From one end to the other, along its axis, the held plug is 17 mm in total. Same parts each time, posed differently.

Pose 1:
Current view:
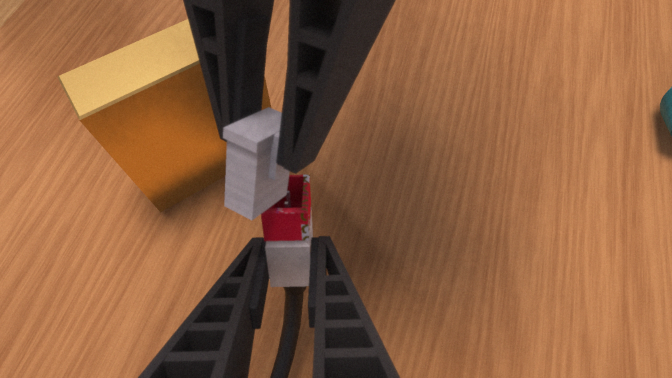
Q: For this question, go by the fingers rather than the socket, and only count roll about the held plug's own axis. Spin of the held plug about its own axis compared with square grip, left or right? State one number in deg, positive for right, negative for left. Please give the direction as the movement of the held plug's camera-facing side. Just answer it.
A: 0

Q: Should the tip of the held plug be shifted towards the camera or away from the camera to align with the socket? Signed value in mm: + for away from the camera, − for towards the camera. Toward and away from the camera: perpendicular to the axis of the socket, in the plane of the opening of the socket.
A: 6.6

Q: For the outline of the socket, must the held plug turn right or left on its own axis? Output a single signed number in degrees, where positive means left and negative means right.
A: -30
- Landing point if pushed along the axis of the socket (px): (258, 213)
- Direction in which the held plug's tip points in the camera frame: [-0.17, 0.82, 0.55]

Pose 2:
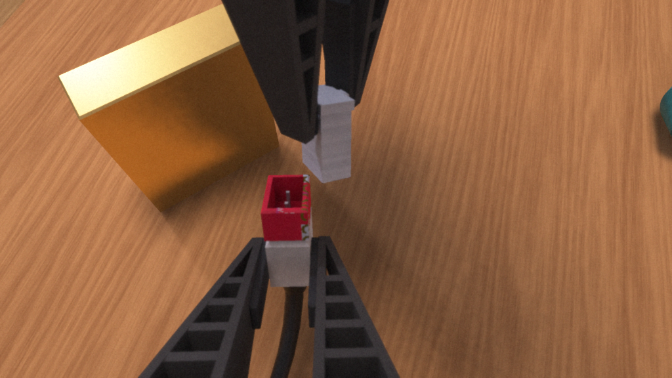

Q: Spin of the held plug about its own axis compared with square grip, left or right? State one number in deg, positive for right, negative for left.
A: -29

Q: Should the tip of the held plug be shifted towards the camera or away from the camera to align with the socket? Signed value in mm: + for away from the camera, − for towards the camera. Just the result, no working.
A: -3.2

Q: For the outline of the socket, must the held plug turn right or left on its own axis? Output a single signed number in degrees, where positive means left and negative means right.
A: 24
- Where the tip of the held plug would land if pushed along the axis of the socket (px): (326, 181)
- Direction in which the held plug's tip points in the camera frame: [0.01, 0.88, 0.48]

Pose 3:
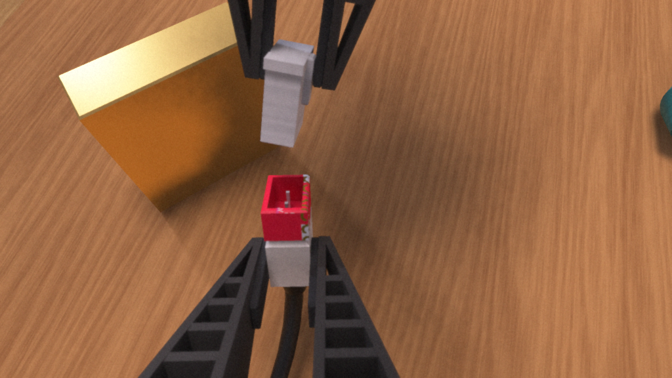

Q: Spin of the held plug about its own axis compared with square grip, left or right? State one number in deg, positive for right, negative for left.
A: -7

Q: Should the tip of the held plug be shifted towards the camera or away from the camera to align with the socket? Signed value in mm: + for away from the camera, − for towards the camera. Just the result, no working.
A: -4.1

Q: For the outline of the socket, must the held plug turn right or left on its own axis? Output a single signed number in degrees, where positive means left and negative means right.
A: -7
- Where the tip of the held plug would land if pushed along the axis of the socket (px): (286, 181)
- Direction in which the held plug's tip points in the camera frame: [-0.16, 0.82, 0.55]

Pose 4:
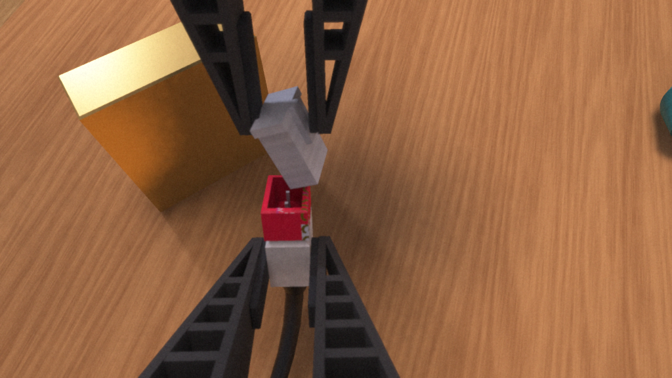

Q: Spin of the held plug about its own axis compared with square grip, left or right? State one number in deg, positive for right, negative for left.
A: -12

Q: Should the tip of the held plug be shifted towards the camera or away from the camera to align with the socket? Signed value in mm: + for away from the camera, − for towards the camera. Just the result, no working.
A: -4.4

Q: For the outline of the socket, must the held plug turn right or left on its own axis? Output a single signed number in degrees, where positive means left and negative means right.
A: -13
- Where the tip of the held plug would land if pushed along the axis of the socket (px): (310, 179)
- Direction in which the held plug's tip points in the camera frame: [0.37, 0.69, 0.62]

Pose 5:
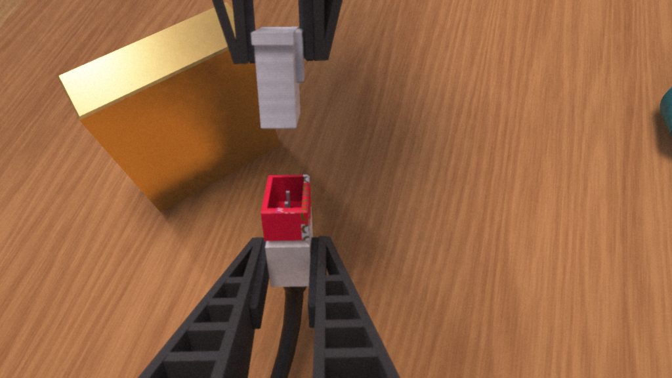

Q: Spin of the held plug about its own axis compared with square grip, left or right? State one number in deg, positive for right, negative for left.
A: -13

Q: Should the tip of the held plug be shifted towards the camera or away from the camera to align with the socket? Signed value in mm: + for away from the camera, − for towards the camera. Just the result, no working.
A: -1.6

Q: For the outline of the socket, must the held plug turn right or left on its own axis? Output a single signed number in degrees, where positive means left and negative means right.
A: -1
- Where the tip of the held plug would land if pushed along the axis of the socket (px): (287, 187)
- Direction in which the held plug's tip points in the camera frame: [0.01, 0.91, 0.42]

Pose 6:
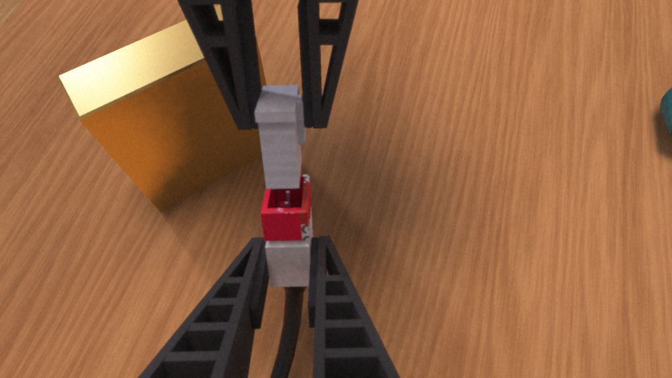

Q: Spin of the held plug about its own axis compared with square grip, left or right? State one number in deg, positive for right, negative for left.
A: 0

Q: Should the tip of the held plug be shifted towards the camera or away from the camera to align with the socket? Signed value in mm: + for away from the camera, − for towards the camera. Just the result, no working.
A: 0.0

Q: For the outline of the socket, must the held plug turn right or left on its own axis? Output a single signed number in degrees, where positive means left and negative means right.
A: 0
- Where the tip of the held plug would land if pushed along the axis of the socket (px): (286, 191)
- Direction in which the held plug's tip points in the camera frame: [0.01, 0.82, 0.57]

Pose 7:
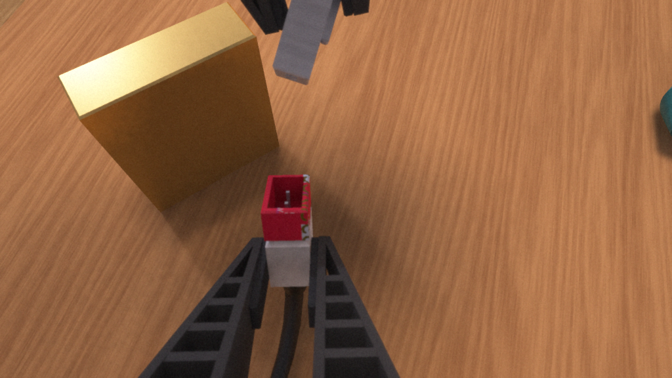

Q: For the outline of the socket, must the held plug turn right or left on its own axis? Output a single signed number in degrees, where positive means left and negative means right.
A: 0
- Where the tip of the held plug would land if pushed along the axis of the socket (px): (299, 190)
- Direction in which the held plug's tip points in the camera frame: [-0.29, 0.95, 0.11]

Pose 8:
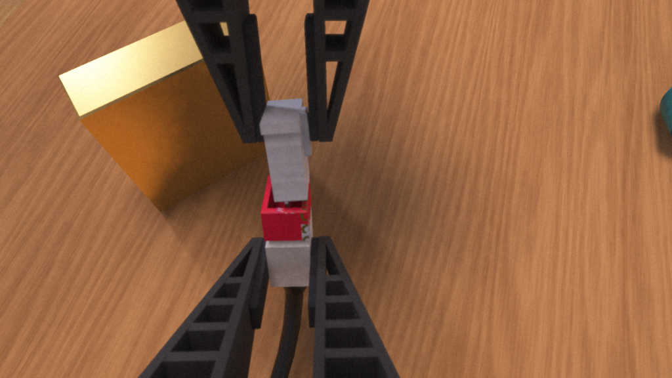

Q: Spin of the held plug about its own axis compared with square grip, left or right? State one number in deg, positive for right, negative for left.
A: 0

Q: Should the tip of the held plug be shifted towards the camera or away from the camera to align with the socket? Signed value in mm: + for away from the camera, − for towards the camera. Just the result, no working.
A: 1.7

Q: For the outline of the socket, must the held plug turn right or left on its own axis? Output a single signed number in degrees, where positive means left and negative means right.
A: 0
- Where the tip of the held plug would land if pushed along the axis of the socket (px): (293, 195)
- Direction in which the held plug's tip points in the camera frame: [0.07, 0.86, 0.51]
